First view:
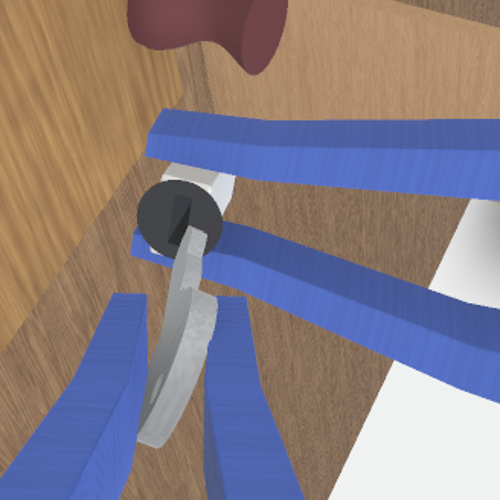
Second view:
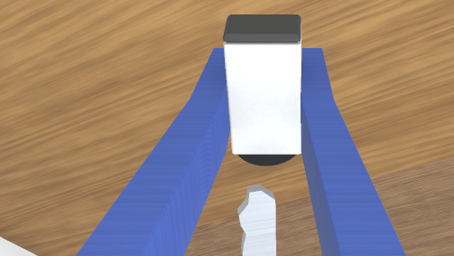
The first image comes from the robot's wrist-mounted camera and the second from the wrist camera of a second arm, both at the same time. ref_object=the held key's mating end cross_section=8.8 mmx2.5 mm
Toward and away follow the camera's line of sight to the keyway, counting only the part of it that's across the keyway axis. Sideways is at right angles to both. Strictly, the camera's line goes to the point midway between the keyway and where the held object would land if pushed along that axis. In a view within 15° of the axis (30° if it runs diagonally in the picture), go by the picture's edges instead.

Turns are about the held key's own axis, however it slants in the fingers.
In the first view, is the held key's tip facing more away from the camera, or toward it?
away

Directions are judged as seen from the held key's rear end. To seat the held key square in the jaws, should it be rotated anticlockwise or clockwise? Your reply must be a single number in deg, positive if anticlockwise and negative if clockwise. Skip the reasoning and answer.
23
